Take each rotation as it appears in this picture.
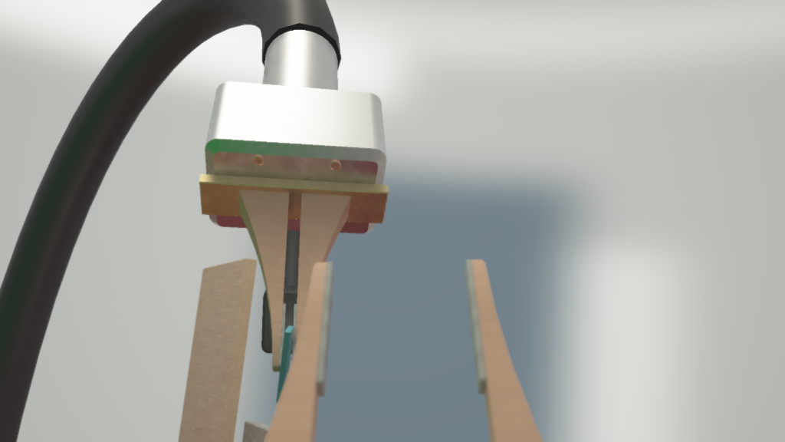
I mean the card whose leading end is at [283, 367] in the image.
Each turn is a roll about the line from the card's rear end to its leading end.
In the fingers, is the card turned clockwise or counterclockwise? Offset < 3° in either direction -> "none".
Clockwise
